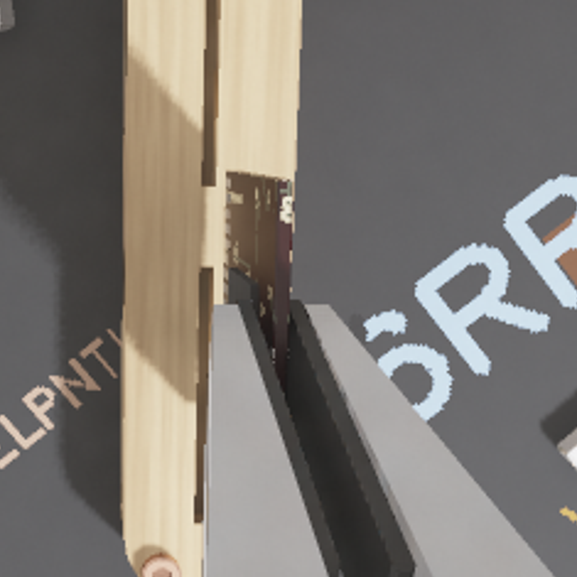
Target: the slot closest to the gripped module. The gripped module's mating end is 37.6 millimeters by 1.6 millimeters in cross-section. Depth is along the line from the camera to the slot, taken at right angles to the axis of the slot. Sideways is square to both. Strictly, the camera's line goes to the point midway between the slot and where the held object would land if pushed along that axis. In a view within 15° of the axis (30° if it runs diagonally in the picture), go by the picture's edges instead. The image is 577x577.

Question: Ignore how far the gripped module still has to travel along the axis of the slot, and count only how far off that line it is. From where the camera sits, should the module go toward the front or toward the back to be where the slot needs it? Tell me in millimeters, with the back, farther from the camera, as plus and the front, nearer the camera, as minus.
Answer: +10.6 mm
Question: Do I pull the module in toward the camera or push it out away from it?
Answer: Push it out away from the camera, 10.6 mm.
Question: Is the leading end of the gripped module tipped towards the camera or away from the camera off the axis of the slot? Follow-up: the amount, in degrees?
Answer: 1° away
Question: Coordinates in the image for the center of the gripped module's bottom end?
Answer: [228, 309]
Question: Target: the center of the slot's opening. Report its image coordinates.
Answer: [203, 398]
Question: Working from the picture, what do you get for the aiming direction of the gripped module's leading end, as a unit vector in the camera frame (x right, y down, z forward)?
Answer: [-0.02, -0.16, 0.99]
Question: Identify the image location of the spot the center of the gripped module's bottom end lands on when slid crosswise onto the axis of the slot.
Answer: [207, 406]
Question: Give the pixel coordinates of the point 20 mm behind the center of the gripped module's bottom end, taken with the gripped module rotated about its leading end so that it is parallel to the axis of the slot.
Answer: [254, 344]
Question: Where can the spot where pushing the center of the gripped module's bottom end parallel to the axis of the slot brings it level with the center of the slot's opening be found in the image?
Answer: [224, 304]
